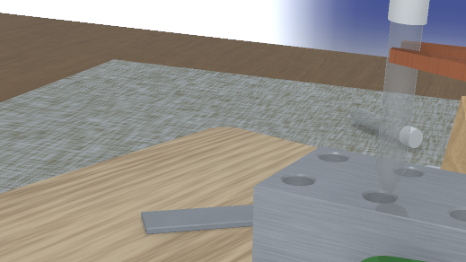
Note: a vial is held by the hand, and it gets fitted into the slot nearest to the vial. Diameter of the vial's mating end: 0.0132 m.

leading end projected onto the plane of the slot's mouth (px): (386, 199)
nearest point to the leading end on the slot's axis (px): (380, 191)
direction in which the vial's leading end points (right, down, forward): [-0.11, 0.91, 0.41]
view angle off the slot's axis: 69°
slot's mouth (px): (380, 196)
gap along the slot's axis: 2 mm
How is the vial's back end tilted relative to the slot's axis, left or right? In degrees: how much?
right, 1°
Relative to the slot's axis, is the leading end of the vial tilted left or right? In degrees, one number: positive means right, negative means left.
-1
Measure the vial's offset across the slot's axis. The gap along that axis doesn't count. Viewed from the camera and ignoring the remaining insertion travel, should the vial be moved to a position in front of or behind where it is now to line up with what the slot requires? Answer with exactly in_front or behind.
behind
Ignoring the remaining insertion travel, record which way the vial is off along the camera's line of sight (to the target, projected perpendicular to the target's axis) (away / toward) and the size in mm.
Toward, 3 mm
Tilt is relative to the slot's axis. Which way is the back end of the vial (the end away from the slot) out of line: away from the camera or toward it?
Toward it
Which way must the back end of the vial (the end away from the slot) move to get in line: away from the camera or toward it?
Away from the camera
